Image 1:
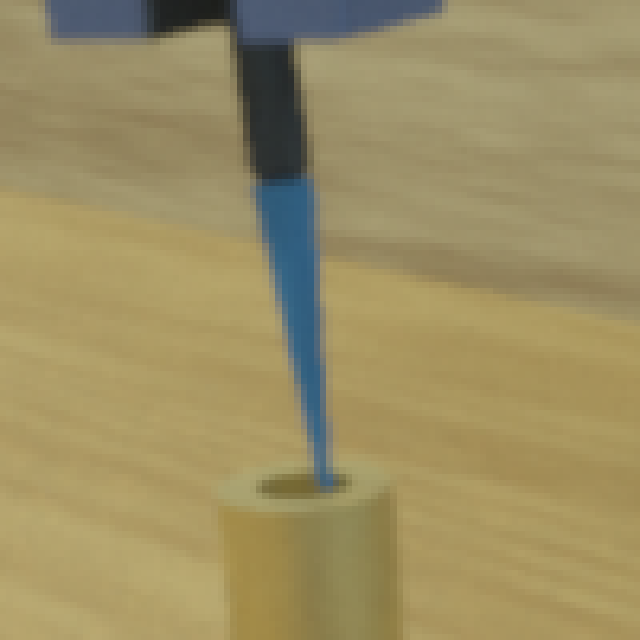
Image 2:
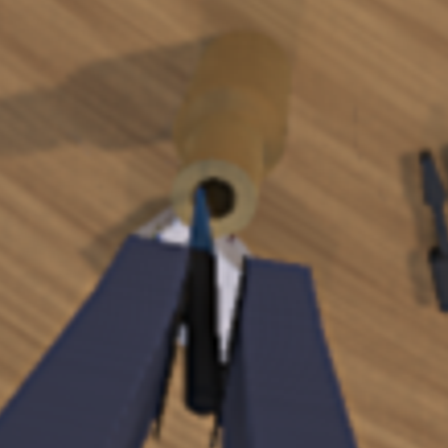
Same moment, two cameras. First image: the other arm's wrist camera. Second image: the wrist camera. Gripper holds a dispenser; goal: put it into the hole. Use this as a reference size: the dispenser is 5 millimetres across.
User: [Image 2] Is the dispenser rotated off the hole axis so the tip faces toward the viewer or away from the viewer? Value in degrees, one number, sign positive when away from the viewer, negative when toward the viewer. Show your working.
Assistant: If it were straight, the dispenser would be seen about 21° from end-on
It's seen about 26° from end-on
Its rear end leans 26 - 21 = 5° away from the viewer, so its tip points toward the viewer
Final answer: -5
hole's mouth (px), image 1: (304, 484)
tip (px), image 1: (325, 488)
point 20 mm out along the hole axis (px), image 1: (284, 241)
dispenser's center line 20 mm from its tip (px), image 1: (290, 239)
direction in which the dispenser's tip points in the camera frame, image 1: [0.14, 0.97, 0.20]
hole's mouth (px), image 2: (213, 198)
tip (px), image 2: (199, 190)
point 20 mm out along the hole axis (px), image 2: (202, 243)
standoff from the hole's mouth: 0.2 mm
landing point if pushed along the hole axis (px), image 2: (200, 190)
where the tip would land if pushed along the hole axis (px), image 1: (325, 490)
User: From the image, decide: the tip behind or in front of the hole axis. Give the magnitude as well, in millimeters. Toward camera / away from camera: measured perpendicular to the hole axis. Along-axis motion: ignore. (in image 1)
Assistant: 2.2 mm in front
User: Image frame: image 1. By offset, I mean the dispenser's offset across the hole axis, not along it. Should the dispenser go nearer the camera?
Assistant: No
